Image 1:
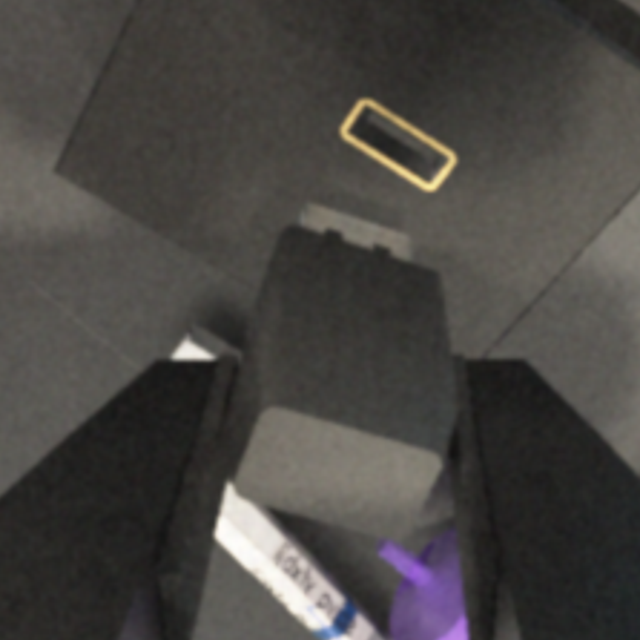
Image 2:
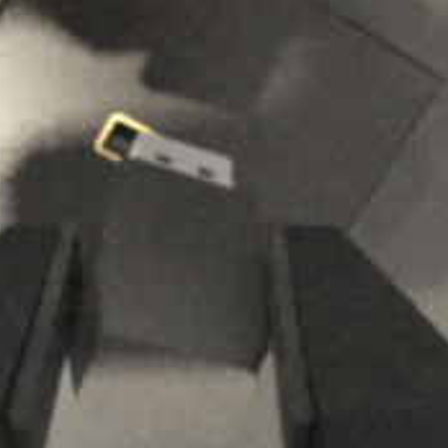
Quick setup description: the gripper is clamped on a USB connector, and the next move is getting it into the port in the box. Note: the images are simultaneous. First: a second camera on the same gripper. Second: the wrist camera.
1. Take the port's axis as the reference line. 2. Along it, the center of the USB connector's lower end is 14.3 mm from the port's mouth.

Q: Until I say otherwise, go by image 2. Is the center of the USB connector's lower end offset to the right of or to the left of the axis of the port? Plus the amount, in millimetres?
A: right, 3.9 mm

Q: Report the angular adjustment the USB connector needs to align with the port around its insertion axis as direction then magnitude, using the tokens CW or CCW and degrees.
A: CW 11

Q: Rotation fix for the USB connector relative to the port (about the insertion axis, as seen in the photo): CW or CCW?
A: CW

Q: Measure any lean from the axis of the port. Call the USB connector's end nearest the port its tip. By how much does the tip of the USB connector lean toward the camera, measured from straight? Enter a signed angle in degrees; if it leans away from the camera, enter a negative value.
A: 4°

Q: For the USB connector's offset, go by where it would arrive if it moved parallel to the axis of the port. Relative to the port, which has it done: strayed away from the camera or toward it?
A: toward

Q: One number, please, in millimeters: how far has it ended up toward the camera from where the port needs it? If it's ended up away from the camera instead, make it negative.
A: +3.2 mm

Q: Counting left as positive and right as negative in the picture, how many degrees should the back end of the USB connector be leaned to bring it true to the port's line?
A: -11°

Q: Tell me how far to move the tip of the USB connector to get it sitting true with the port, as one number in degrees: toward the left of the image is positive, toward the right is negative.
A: 11°

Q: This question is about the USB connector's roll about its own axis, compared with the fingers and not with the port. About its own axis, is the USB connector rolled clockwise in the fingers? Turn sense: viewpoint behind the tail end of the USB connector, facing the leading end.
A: yes
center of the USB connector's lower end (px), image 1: (352, 236)
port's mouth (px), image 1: (398, 145)
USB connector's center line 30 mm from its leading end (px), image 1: (342, 400)
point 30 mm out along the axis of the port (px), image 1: (348, 290)
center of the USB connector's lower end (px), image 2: (180, 158)
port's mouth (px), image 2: (146, 151)
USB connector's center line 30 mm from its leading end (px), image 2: (170, 318)
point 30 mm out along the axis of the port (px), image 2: (175, 251)
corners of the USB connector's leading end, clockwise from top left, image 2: (139, 128), (231, 158), (218, 188), (128, 159)
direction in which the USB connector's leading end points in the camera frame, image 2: [-0.05, -0.39, 0.92]
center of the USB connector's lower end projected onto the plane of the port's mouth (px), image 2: (165, 121)
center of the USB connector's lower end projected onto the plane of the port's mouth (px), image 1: (375, 174)

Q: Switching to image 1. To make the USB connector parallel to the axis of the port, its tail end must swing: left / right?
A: left

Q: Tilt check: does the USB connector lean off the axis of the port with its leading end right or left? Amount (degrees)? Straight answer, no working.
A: left, 7 degrees
